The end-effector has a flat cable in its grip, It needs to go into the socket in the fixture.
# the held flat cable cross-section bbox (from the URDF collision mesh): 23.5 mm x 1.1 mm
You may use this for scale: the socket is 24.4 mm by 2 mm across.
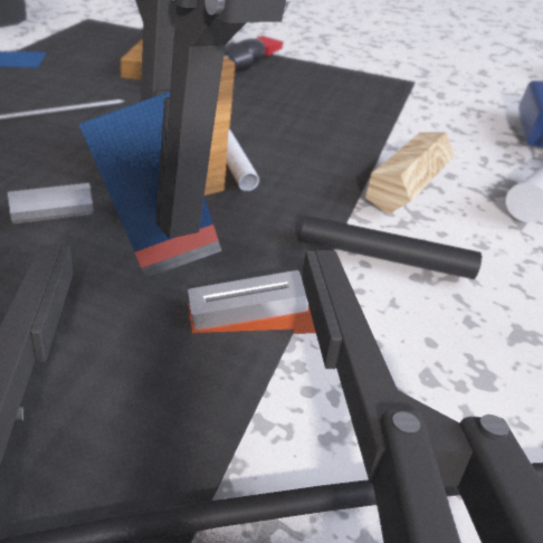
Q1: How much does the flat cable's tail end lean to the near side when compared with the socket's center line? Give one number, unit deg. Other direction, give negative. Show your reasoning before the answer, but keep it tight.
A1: Leading end at (183, 263)
50 mm back along its center line: (126, 112)
If it were straight, that would be at (152, 105)
The difference has a component of 0.9 px to the near side
At about 1.79 px/mm, that's 0.9 / 1.79 = 0.5 mm
Its tail end leans asin(0.5 / 50) = 1° that way, so its leading end points to the far side
Final answer: 1
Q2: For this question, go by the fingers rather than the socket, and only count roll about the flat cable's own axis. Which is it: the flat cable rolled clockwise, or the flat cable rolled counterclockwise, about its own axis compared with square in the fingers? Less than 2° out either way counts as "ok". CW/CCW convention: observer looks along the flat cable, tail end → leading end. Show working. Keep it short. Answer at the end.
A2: Across its leading end, its midline runs from (145, 276) to (221, 249)
Square in the fingers, that would run from (148, 283) to (216, 243)
So it's rolled about 17° clockwise
Final answer: Clockwise
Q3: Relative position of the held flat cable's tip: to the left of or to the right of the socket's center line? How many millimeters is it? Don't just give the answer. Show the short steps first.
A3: Leading end at (183, 263), socket at (246, 292)
Gap along the axis ≈ 9.0 mm
Pushed straight in, it lands at (187, 285)
Its miss has a component of 56.8 px left
Scale that way ≈ 3.37 px/mm
Offset = 56.8 / 3.37 = 16.9 mm
Final answer: Left, 16.9 mm
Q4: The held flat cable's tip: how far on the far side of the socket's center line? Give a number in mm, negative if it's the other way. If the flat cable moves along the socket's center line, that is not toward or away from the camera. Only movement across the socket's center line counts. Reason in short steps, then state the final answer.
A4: Leading end at (183, 263), socket at (246, 292)
Gap along the axis ≈ 9.0 mm
Pushed straight in, it lands at (187, 285)
Its miss has a component of 15.1 px to the far side
Scale that way ≈ 2.29 px/mm
Offset = 15.1 / 2.29 = 6.6 mm
Final answer: 6.6
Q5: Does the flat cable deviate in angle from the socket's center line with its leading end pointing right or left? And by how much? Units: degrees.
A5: Right, 7°
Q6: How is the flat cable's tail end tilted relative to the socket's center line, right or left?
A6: Left
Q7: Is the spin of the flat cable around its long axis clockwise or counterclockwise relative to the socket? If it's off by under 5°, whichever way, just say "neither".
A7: Counterclockwise
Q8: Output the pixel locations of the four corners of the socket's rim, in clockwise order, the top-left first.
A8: (204, 296), (286, 282), (288, 287), (205, 301)
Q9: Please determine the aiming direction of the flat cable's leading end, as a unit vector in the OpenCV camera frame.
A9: [0.28, 0.74, 0.61]
